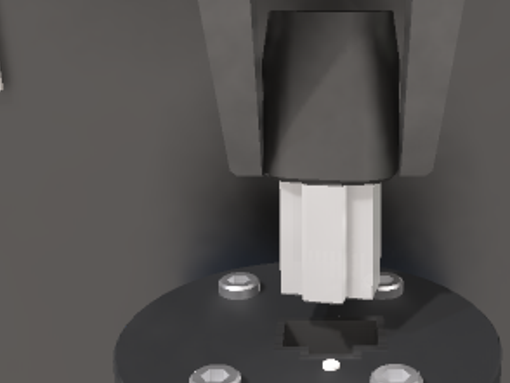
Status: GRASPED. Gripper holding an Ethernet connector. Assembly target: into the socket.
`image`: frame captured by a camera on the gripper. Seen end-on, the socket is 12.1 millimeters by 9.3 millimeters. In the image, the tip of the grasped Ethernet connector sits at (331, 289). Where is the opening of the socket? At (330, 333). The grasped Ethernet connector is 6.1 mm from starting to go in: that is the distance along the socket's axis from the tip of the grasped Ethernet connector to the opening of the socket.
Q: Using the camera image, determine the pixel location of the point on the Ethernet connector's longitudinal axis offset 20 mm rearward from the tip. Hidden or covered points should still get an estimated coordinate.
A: (331, 134)
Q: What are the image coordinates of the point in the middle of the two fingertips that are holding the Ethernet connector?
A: (331, 163)
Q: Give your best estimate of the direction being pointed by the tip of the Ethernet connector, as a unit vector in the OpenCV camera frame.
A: [0.00, 0.98, 0.18]
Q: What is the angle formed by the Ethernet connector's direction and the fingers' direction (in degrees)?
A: 29
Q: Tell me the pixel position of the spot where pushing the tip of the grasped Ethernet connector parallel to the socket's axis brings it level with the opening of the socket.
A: (331, 332)
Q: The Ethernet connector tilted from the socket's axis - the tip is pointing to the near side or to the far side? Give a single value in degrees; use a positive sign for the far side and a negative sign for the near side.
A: -6
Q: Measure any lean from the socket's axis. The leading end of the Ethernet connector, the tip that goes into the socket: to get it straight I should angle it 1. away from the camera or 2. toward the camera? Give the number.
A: 1
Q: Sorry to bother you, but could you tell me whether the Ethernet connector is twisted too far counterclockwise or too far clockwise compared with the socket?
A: Clockwise
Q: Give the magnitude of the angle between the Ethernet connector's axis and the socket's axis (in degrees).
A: 6
